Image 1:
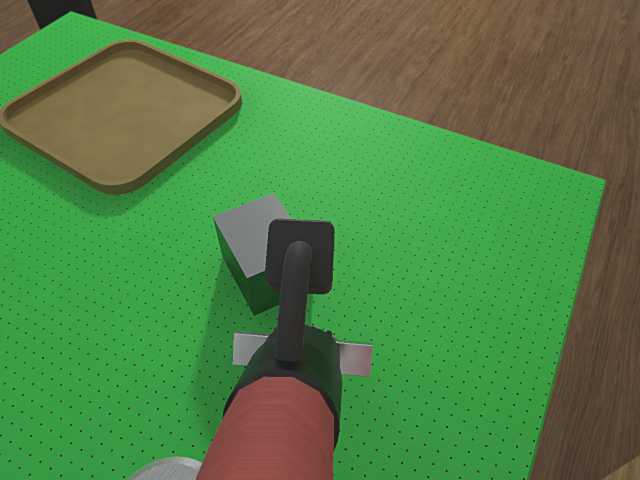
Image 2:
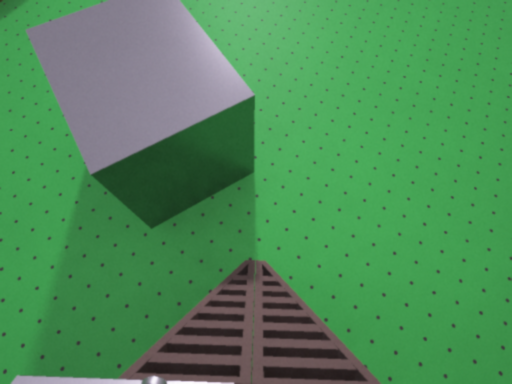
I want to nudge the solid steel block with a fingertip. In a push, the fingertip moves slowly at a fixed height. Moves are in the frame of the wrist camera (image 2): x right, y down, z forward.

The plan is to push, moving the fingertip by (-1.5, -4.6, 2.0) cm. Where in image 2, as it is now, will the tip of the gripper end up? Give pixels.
(221, 152)

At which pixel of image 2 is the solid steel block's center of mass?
(157, 111)

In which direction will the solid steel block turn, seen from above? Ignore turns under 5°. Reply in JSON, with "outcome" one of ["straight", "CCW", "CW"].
{"outcome": "CCW"}

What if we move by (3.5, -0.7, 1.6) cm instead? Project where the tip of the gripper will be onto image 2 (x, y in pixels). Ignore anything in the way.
(337, 241)
